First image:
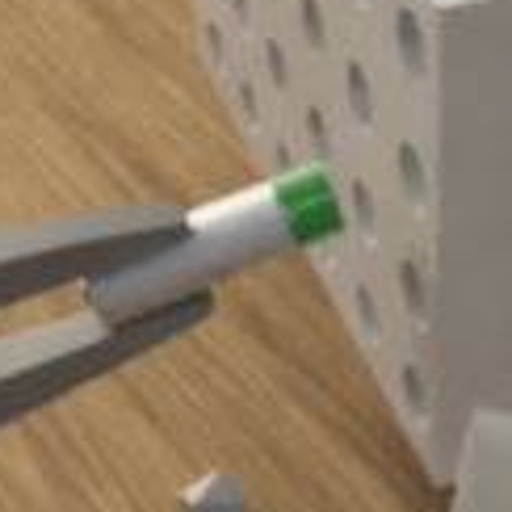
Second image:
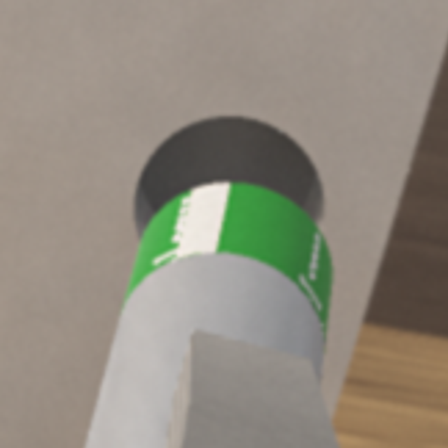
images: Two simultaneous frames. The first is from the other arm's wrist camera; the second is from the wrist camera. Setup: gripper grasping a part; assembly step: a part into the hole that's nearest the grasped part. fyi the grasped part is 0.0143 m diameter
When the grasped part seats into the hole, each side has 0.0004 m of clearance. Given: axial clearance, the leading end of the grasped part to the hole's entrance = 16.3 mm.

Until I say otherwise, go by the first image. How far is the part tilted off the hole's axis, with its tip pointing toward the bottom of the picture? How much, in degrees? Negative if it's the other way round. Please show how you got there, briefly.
Tip at [334, 197]
50 mm back along its center line: [90, 293]
If it were straight, that would be at [77, 257]
The difference has a component of 37.6 px toward the bottom of the picture
At about 5.42 px/mm, that's 37.6 / 5.42 = 6.9 mm
Its back end leans asin(6.9 / 50) = 8° that way, so its tip points toward the top of the picture
Answer: -8

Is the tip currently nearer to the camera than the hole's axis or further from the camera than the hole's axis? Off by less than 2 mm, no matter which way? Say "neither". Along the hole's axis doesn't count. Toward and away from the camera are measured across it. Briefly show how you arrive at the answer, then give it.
The first image: tip at [334, 197], hole at [413, 179]
The second image: tip at [235, 268], hole at [229, 209]
Let g be the gap along the axis, d the offset away from the first image's camera, and s the offset downward in the first image
s ≈ 0.0 mm
In the first image it looks 15.6 mm out along the axis: 0.96 g + 0.29 d = 15.6
In the second image it looks 0.2 mm across the axis (right is positive): -0.94 d + 0.35 s = 0.2
Solving: g = 16.3 mm, d = -0.2 mm
Answer: neither

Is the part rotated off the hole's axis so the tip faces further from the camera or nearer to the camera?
nearer
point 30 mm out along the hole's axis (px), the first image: [266, 213]
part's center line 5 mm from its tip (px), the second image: [228, 302]
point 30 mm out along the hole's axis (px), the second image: [236, 329]
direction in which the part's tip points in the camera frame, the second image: [0.07, -0.50, 0.87]
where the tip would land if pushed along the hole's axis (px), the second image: [231, 207]
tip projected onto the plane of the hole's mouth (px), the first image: [413, 179]
